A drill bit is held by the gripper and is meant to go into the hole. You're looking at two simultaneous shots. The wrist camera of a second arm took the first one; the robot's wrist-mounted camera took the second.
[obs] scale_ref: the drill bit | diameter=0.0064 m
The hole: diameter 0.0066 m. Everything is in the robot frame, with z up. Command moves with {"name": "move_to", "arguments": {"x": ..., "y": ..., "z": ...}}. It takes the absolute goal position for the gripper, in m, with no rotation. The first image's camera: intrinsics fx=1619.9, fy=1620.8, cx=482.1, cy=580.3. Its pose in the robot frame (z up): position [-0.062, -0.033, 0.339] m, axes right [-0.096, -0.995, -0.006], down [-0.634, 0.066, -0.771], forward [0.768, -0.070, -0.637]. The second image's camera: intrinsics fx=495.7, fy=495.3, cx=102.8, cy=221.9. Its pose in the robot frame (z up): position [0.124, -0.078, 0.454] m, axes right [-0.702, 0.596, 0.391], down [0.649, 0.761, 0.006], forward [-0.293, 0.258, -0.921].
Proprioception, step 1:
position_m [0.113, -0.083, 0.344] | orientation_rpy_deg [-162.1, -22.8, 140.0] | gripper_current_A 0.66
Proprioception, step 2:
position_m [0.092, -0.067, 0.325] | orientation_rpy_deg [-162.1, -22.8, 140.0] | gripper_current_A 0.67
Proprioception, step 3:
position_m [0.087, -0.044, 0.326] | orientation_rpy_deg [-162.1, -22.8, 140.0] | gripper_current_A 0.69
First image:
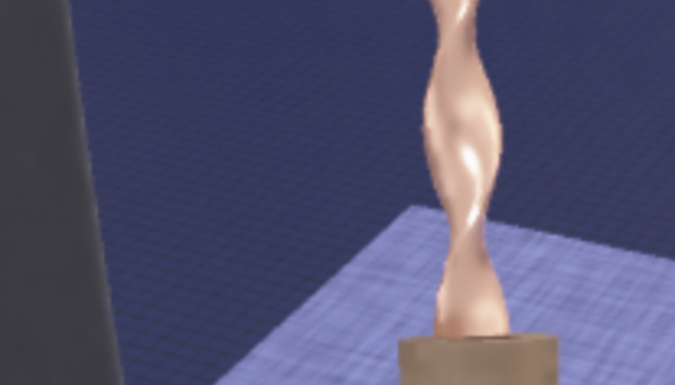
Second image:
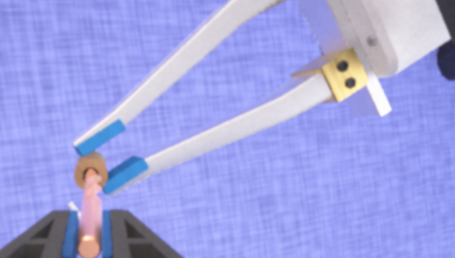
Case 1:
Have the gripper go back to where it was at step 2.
{"name": "move_to", "arguments": {"x": 0.092, "y": -0.067, "z": 0.325}}
